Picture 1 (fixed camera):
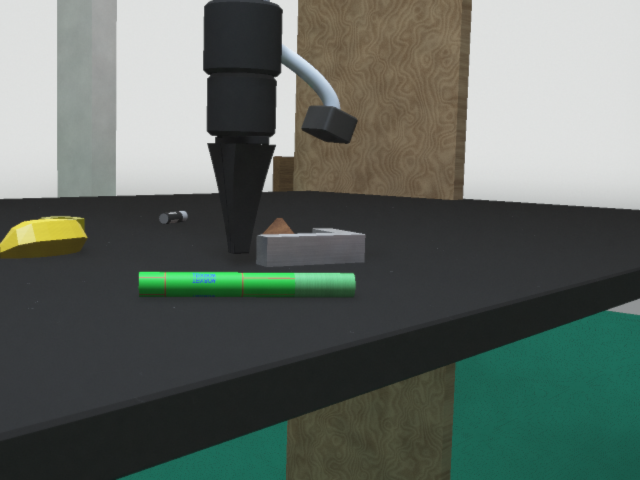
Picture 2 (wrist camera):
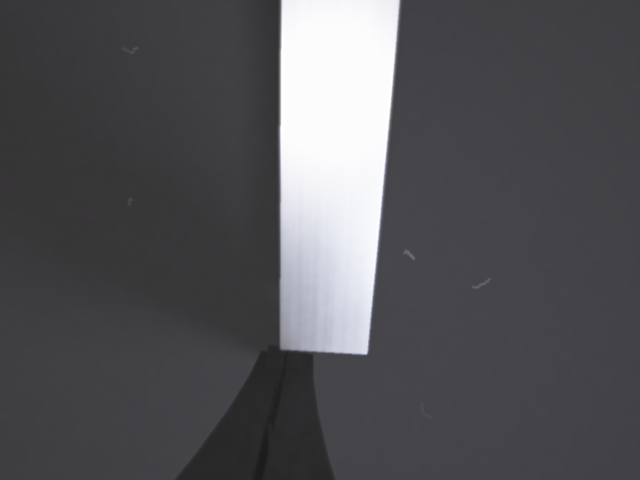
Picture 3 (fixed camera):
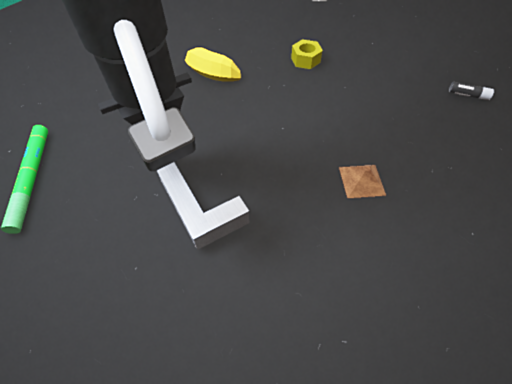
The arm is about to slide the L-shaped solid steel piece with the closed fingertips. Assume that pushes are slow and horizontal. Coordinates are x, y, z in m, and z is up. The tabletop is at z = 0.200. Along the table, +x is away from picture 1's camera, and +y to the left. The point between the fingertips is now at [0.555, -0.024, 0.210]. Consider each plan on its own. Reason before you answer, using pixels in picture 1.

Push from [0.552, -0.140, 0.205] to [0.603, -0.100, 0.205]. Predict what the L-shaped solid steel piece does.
Center of mass: [318, 247]
Path: [377, 262] to [329, 254]
Looking along the push, its line passes 0.014 m right of the center of mass.
Pushing on the right turns it counterclockwise.
Answer: It slides, and turns counterclockwise by about 25° (seen from above).

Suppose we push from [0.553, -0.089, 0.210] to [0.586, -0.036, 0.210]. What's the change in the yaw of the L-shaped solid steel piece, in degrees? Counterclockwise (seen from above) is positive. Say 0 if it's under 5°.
Center of mass: [318, 247]
Path: [316, 255] to [256, 249]
Looking along the push, its line passes 0.035 m left of the center of mass.
Pushing on the left turns it clockwise.
Answer: -38

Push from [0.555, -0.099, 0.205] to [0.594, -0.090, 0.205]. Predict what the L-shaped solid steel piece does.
Center of mass: [318, 247]
Path: [328, 262] to [318, 256]
Looking along the push, its line passes 0.001 m right of the center of mass.
That leaves almost no lever to turn it.
Answer: It slides along with almost no turn.
